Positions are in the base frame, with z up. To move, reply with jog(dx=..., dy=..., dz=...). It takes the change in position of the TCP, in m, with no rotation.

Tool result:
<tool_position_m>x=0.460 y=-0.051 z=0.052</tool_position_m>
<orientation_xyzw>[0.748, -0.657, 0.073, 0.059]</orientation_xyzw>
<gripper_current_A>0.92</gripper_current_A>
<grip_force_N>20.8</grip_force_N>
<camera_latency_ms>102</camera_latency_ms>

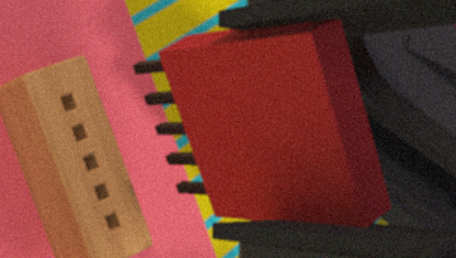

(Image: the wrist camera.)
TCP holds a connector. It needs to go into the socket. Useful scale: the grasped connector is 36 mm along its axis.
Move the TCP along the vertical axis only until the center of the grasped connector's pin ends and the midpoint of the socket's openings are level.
jog(dx=0.000, dy=0.000, dz=-0.010)
